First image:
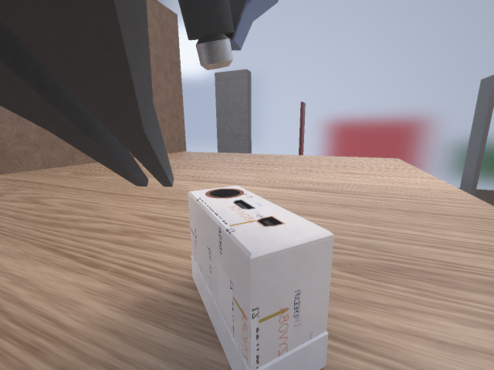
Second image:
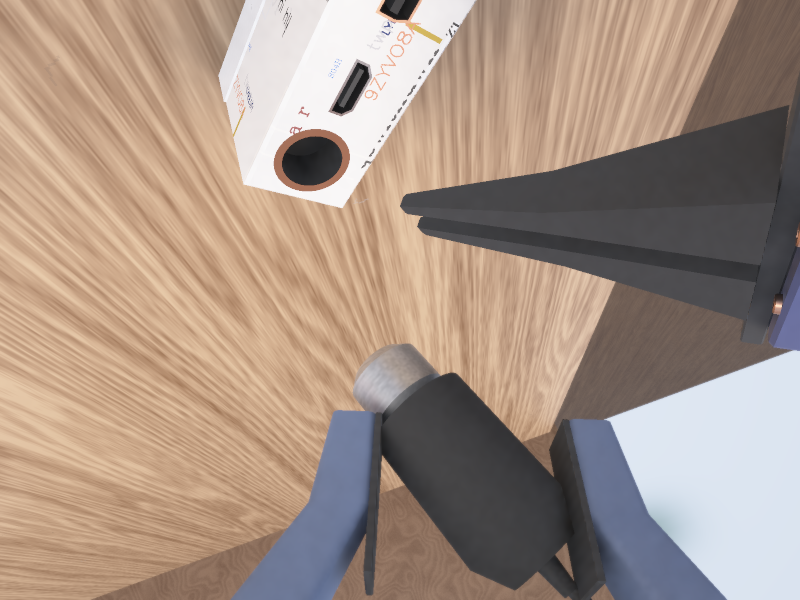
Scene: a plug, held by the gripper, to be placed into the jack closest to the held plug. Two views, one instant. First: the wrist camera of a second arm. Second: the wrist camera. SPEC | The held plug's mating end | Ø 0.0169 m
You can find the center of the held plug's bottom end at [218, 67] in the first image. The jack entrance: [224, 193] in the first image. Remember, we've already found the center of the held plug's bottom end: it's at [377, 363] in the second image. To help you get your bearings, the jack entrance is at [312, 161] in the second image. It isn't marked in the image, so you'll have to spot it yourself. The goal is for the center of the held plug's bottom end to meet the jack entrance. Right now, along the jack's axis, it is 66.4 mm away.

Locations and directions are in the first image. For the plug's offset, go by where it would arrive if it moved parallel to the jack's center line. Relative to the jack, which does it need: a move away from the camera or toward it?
toward

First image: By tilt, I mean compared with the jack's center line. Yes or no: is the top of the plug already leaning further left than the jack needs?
yes

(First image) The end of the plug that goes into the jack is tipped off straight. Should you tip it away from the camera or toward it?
toward

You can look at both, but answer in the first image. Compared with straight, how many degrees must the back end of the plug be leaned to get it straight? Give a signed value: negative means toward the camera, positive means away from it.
+17.0°
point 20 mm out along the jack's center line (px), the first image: [223, 158]
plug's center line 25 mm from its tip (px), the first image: [205, 7]
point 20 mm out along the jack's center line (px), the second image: [328, 210]
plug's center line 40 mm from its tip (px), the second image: [507, 517]
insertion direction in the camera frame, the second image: [-0.31, -0.79, 0.53]
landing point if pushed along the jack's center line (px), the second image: [313, 166]
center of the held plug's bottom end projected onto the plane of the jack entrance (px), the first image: [222, 192]

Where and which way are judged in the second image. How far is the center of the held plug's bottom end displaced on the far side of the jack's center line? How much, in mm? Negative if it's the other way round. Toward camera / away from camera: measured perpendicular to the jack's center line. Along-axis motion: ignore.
1.7

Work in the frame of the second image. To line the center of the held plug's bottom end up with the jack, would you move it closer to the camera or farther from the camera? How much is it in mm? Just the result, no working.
closer, 1.7 mm
